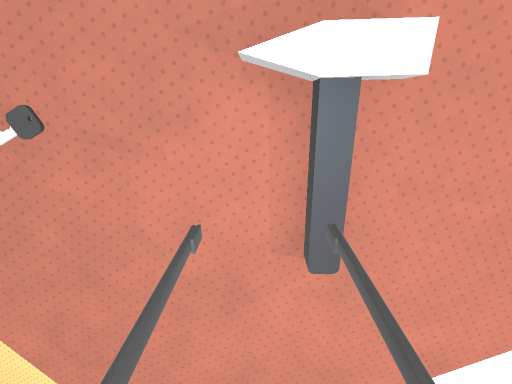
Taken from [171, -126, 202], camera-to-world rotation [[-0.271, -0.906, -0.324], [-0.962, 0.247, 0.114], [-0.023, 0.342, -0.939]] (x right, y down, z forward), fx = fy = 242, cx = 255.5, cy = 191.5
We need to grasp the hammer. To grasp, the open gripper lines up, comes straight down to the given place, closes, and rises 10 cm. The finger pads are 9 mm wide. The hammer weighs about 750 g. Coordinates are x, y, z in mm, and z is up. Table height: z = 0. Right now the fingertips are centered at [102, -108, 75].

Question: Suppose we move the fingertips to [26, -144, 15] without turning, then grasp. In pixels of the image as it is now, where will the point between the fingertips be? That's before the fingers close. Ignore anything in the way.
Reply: [323, 261]

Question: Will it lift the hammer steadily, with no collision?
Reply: No.

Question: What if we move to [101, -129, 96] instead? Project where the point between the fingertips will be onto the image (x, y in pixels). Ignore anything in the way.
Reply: [304, 245]

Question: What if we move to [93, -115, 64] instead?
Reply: [277, 232]

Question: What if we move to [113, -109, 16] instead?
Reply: [260, 182]

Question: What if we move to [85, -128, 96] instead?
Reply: [309, 268]
